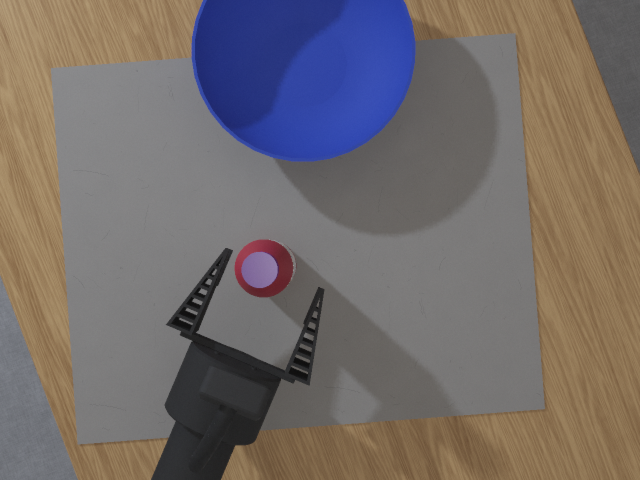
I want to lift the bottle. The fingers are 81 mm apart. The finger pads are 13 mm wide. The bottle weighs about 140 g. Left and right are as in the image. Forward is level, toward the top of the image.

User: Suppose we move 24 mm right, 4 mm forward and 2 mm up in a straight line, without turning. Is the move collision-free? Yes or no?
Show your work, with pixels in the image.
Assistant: Path of the gripper's tip: [275, 268] to [303, 264]
Height above the table: 63 mm to 65 mm
After 10 mm, a finger hits the bottle at [238, 258].
Answer: No
